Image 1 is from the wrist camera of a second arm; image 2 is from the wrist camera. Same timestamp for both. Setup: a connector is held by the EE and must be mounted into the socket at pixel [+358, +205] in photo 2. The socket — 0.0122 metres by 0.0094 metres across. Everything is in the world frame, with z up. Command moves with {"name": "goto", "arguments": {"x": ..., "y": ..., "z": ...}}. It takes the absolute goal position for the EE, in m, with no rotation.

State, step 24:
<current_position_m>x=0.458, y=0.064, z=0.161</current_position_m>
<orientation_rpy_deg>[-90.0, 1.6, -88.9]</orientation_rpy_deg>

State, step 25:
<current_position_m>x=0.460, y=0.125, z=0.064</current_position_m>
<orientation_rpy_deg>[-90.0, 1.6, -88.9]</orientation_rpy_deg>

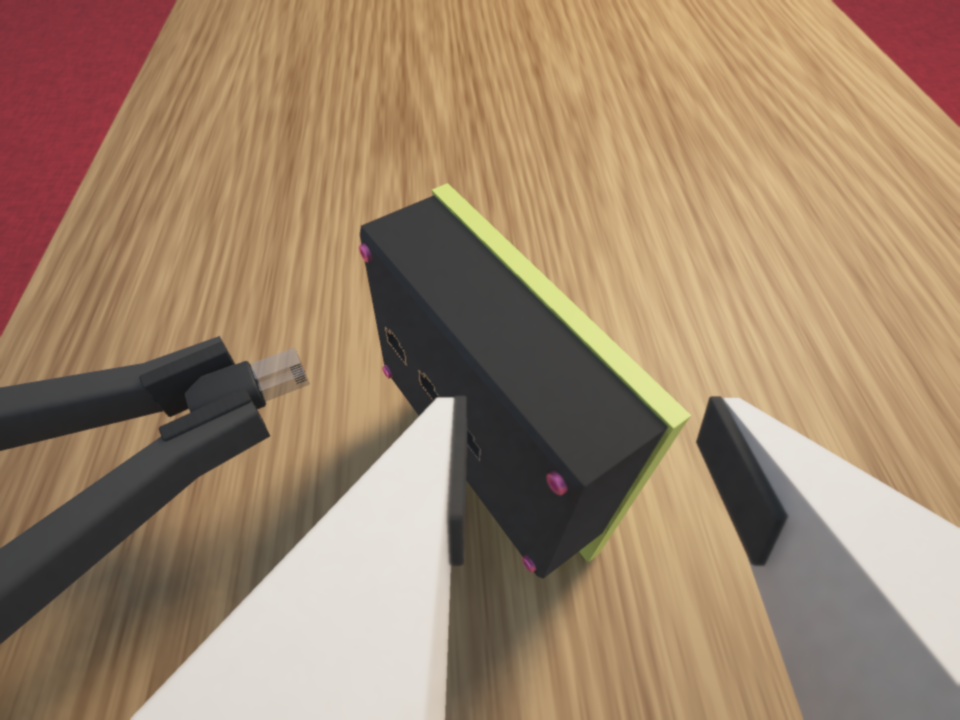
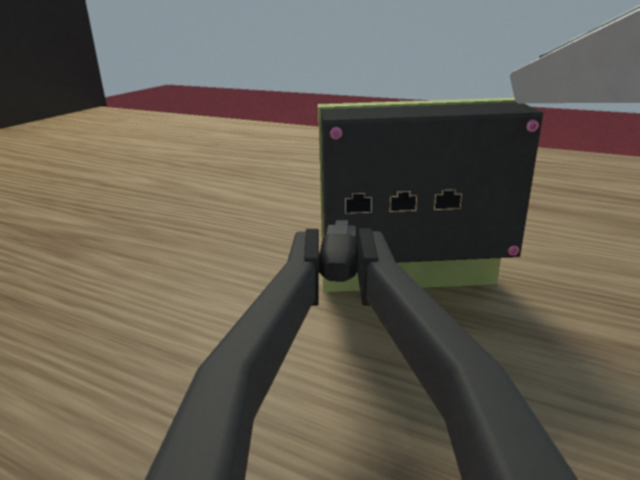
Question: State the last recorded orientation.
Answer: [-90.0, 1.6, -88.9]

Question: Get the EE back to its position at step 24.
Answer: {"name": "goto", "arguments": {"x": 0.458, "y": 0.064, "z": 0.161}}
